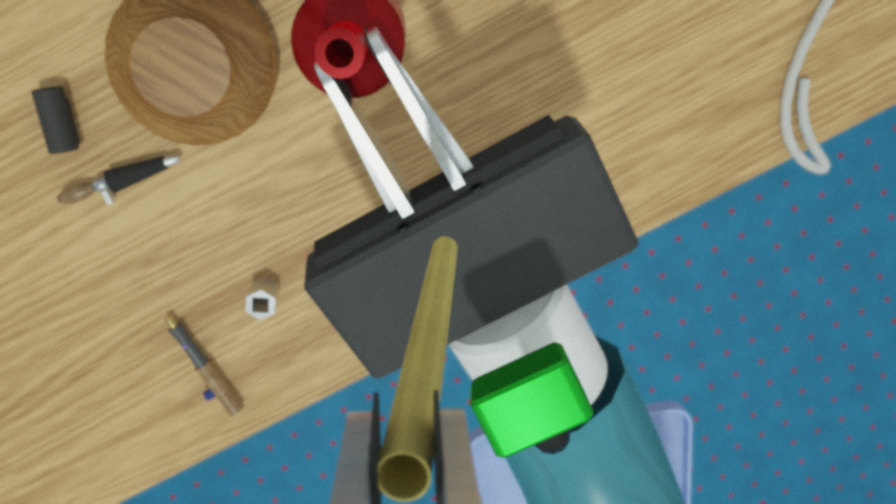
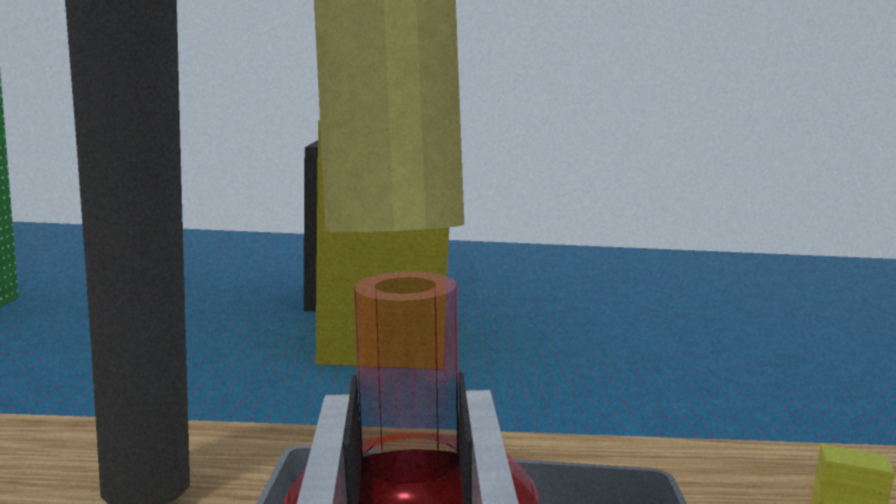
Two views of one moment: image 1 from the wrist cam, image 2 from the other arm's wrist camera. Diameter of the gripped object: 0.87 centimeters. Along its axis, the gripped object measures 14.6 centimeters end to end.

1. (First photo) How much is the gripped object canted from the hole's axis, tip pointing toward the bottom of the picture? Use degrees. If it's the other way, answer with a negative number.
7
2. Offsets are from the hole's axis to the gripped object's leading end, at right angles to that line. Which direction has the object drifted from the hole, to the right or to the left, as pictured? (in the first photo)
It has drifted to the right.
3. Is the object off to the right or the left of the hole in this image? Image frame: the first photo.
The right
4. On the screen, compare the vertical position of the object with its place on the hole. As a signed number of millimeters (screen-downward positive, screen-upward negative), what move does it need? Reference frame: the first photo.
-63 mm
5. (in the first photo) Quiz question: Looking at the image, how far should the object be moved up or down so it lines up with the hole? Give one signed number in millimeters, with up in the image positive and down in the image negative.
+63 mm
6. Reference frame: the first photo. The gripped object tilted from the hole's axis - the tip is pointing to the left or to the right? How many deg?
right, 5 deg
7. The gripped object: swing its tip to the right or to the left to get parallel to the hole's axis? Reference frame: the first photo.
left
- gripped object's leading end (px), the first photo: (444, 248)
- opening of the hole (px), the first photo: (339, 53)
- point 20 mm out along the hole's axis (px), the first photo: (334, 60)
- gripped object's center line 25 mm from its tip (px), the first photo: (441, 268)
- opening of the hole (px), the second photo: (405, 285)
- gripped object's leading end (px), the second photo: (395, 227)
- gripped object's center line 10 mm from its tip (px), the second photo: (388, 65)
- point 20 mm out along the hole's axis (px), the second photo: (402, 162)
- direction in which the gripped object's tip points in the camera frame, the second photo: [0.04, 1.00, 0.07]
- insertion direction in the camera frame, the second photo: [0.02, 0.97, 0.22]
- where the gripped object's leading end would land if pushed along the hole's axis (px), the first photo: (441, 225)
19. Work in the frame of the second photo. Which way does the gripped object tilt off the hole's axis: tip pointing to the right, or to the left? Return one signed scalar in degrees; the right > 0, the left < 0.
1
